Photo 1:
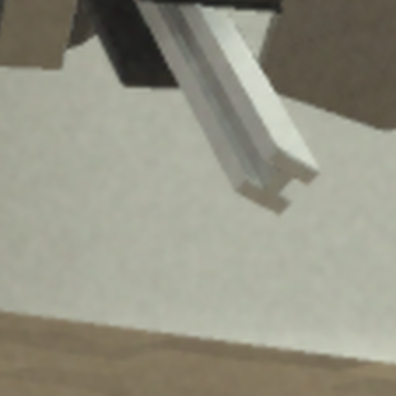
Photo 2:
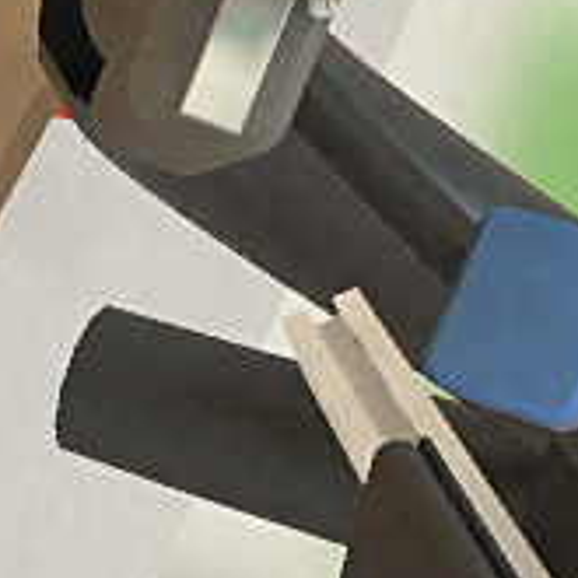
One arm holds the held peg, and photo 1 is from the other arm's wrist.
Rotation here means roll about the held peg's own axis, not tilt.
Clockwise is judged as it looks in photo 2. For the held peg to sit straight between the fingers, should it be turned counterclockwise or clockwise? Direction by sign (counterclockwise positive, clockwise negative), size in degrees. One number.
-27
